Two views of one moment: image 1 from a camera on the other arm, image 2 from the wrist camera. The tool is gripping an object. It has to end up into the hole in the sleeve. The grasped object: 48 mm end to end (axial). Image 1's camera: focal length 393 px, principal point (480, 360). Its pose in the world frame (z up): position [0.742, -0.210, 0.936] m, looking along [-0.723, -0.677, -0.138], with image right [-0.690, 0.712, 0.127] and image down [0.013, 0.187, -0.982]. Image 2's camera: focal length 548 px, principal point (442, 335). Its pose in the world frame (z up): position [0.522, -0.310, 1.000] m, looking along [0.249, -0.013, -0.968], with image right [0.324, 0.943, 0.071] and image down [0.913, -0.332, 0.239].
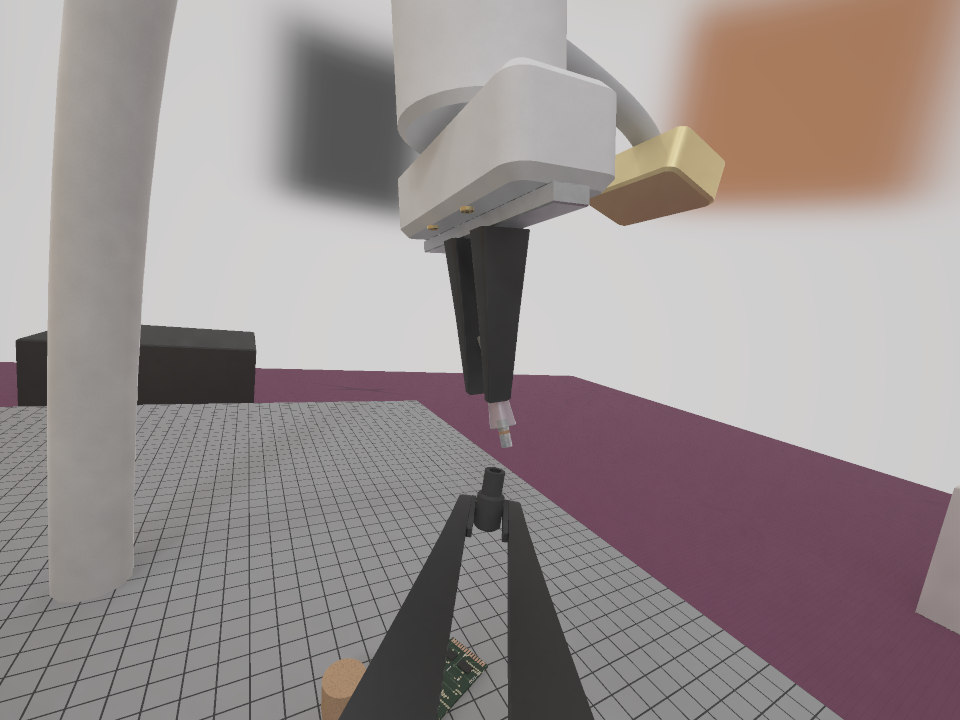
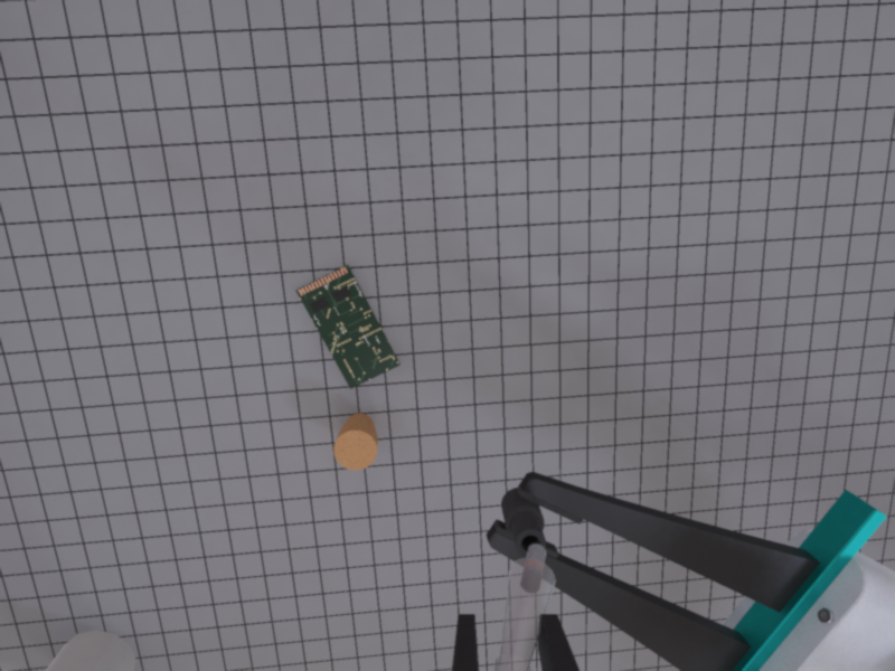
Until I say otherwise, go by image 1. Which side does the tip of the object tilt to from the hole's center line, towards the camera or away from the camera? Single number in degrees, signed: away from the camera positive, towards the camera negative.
-8
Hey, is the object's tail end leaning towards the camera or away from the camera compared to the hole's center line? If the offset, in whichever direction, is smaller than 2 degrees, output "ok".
away
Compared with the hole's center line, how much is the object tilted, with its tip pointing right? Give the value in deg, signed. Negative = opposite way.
20
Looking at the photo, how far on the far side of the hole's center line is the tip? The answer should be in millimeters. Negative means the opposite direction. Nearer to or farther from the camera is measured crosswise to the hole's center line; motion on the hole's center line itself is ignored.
2.3
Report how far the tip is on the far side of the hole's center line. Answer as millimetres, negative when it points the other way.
2.3
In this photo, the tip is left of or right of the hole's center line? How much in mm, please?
right, 3.4 mm
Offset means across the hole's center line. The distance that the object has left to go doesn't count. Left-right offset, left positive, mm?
-3.4 mm
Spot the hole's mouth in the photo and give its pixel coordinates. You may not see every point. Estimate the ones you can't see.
(495, 470)
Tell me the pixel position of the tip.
(507, 446)
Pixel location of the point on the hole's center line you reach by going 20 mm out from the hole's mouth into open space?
(502, 423)
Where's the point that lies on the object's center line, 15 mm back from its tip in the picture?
(500, 411)
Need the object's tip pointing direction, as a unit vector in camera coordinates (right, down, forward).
[0.19, 0.98, -0.12]
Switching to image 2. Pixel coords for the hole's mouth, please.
(530, 543)
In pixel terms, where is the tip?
(537, 550)
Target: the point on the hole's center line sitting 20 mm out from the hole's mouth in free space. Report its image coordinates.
(544, 589)
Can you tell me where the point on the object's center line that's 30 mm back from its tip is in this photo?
(516, 654)
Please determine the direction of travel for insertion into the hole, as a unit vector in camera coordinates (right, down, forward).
[0.00, -0.17, 0.98]
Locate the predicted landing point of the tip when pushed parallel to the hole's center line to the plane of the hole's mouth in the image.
(531, 530)
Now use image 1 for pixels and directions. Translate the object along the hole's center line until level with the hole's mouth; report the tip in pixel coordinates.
(503, 470)
